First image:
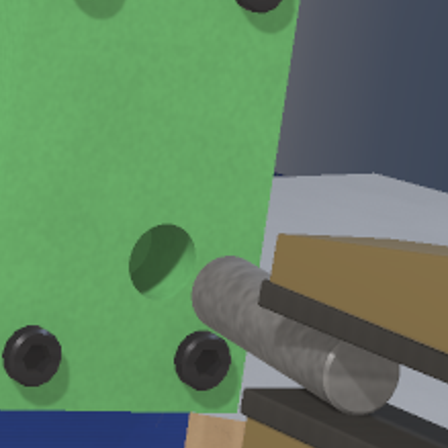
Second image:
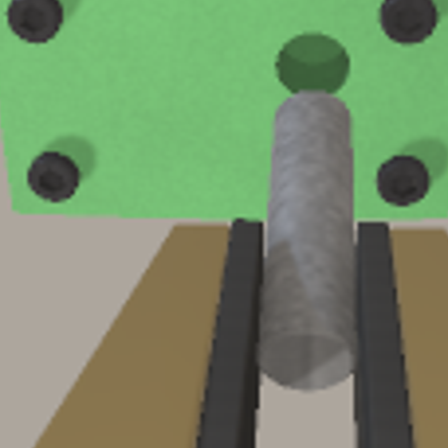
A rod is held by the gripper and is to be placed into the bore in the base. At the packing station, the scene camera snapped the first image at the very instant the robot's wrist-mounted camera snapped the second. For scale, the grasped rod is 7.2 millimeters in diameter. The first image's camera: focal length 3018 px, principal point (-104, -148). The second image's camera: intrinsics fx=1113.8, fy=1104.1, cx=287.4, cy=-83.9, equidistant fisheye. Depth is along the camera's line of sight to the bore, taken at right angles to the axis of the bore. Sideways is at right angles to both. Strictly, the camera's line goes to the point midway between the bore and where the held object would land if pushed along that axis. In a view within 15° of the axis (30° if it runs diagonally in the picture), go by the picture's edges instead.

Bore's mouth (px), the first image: (162, 261)
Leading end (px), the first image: (225, 292)
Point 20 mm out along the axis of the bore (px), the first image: (273, 314)
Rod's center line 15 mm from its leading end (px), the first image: (291, 331)
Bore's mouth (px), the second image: (313, 66)
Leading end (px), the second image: (312, 119)
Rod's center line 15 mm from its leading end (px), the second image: (310, 228)
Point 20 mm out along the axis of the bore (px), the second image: (311, 165)
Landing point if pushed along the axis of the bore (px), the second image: (313, 66)
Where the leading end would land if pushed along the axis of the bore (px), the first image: (162, 262)

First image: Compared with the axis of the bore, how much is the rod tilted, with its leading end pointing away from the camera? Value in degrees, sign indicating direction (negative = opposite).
9

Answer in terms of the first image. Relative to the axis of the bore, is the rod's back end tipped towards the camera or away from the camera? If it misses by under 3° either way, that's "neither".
Towards

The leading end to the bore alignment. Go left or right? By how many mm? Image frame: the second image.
0.1 mm left
